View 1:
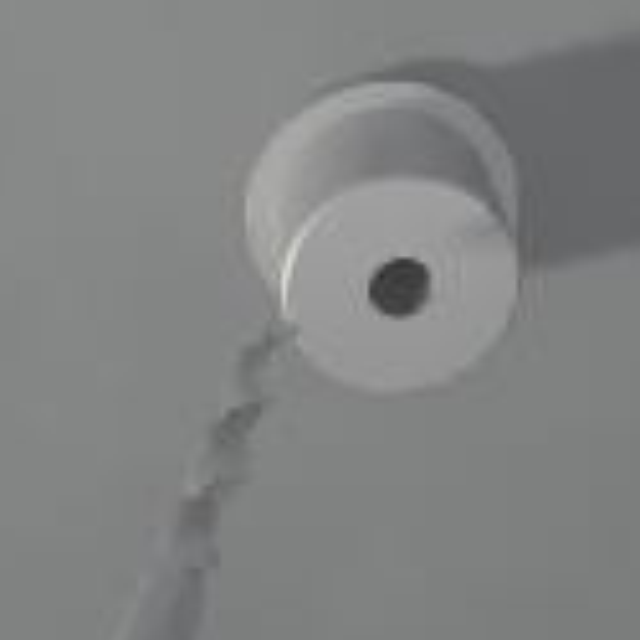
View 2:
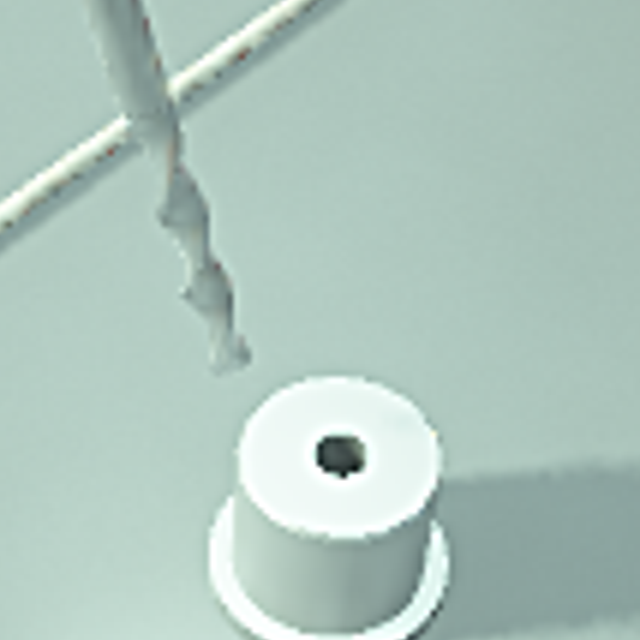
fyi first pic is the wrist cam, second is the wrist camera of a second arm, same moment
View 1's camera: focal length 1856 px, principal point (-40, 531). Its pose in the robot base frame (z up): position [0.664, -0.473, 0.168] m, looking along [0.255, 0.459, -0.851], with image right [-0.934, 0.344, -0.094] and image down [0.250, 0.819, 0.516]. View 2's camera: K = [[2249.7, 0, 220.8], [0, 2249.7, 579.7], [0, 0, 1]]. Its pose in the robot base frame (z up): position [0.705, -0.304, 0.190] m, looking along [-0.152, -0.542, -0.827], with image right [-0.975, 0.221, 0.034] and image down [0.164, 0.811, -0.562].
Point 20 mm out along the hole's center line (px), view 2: (361, 297)
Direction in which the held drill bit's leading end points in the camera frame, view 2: [0.20, 0.52, 0.83]
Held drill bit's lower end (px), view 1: (273, 333)
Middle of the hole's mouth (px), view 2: (341, 454)
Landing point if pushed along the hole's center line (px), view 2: (226, 436)
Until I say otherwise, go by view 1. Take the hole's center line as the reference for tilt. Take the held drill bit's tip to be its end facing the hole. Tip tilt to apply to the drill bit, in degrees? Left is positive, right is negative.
+14°
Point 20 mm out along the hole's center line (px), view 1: (434, 413)
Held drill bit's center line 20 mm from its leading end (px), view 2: (178, 204)
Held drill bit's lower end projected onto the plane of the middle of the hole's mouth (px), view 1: (267, 278)
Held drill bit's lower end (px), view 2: (230, 364)
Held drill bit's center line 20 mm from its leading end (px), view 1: (214, 487)
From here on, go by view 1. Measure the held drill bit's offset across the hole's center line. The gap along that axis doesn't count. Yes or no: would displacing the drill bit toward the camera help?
No
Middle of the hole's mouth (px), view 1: (401, 288)
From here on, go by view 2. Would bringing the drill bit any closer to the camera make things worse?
No
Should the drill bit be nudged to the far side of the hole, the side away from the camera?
No
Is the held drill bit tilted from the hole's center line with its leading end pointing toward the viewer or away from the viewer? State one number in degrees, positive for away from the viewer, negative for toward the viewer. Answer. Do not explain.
4
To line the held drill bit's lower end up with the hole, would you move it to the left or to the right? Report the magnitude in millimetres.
9.9 mm right
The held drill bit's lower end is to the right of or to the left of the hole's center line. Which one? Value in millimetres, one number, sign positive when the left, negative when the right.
9.9
